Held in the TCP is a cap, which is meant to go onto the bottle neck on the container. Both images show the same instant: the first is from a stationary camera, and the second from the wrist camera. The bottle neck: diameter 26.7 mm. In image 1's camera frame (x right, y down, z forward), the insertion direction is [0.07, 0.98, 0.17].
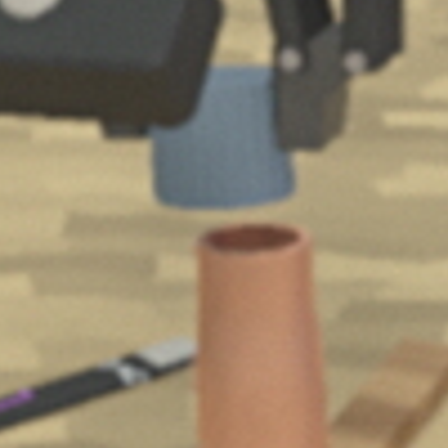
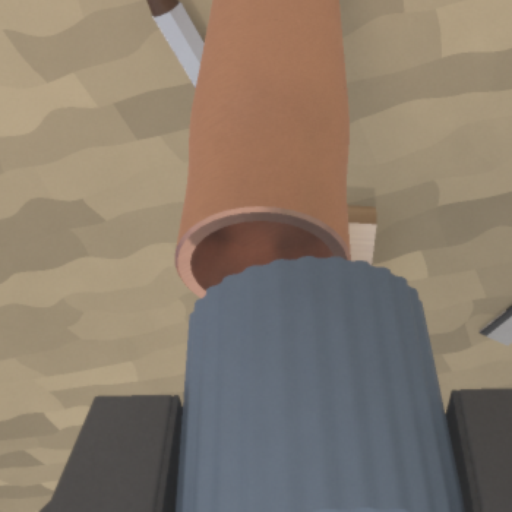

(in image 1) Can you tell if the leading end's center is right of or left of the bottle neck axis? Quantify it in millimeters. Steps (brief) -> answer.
Leading end at [224, 195], bottle neck at [253, 237]
Gap along the axis ≈ 9.6 mm
Pushed straight on, it lands at [226, 235]
Its miss has a component of 26.9 px left
Scale that way ≈ 4.38 px/mm
Offset = 26.9 / 4.38 = 6.1 mm
So: left, 6.1 mm
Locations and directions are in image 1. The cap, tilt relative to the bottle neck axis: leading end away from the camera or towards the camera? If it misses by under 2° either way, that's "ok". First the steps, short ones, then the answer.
If it were straight, the cap would be seen about 74° from end-on
It's seen about 78° from end-on
Its tail end leans 78 - 74 = 4° away from the camera, so its leading end points towards the camera
So: towards
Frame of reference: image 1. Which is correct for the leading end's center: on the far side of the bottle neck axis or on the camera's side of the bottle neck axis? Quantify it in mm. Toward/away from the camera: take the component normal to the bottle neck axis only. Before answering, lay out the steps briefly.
Image 1: leading end at [224, 195], bottle neck at [253, 237]
Image 2: leading end at [306, 322], bottle neck at [263, 268]
Let g be the gap along the axis, d the offset away from image 1's camera, and s the offset to the right in image 1
s ≈ -6.1 mm
In image 1 it looks 9.8 mm out along the axis: 0.96 g + 0.29 d = 9.8
In image 2 it looks 6.5 mm across the axis (right is positive): 0.44 d - 0.9 s = 6.5
Solving: g = 9.5 mm, d = 2.3 mm
So: far side, 2.3 mm
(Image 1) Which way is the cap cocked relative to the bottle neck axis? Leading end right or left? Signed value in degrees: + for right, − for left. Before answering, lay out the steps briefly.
Leading end at [224, 195]
20 mm back along its center line: [218, 110]
If it were straight, that would be at [220, 111]
The difference has a component of 2.3 px left
At about 4.4 px/mm, that's 2.3 / 4.4 = 0.5 mm
Its tail end leans asin(0.5 / 20) = 1° that way, so its leading end points right
So: 1
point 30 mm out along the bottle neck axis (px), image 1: [247, 111]
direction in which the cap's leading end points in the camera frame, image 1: [0.09, 0.99, 0.10]
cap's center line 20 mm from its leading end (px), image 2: [317, 475]
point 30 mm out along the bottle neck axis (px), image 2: [252, 477]
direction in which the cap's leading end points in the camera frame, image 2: [-0.07, -0.72, 0.69]
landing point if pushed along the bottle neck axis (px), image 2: [306, 266]
